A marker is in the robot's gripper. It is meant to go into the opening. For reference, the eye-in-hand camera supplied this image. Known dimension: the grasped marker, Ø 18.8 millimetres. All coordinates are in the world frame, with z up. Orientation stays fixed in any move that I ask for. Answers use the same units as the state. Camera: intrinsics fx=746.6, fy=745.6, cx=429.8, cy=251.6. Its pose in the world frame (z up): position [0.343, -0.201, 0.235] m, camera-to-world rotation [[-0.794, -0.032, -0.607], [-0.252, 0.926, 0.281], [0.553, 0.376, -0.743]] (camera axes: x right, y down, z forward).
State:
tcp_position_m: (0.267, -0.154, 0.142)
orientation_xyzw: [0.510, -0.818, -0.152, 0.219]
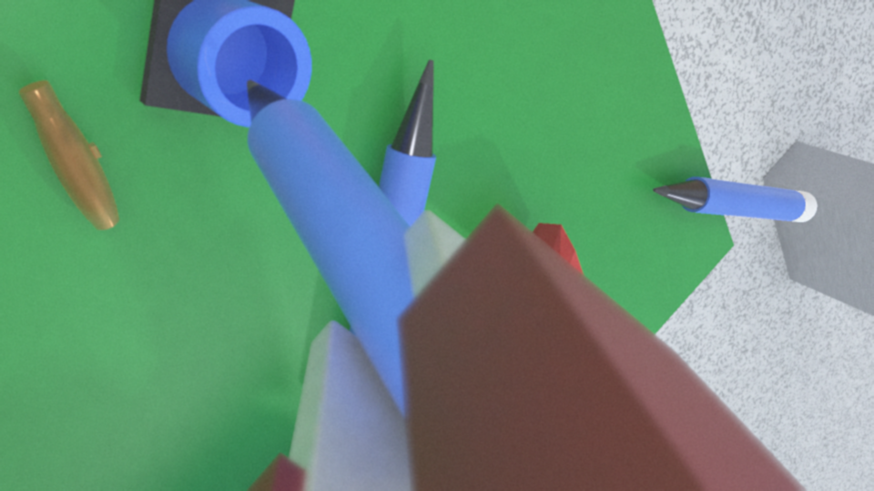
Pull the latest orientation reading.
[0.510, -0.818, -0.152, 0.219]

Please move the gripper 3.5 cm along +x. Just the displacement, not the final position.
(0.035, 0.000, 0.000)
